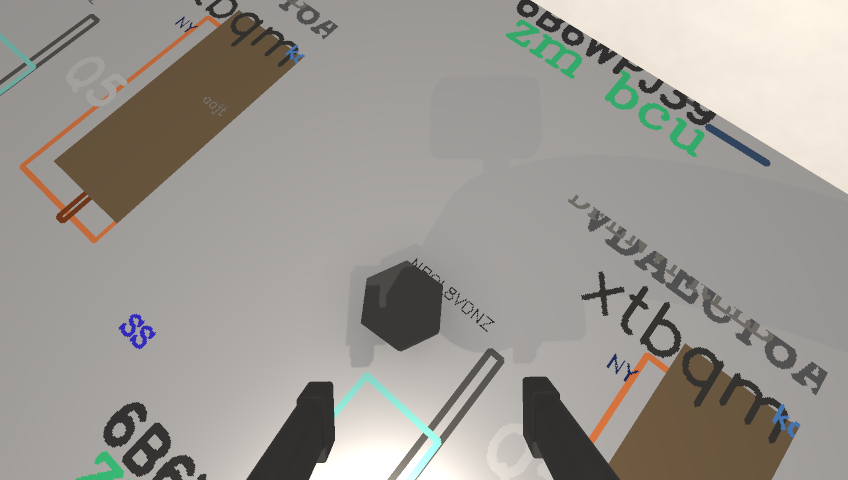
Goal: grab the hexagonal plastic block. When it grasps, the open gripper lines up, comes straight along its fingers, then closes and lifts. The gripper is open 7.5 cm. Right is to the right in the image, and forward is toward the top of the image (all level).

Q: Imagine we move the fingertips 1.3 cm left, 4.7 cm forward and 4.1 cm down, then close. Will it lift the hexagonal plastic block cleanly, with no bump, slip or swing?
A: Yes.

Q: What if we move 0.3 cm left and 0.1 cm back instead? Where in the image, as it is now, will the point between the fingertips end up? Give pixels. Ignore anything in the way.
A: [420, 413]
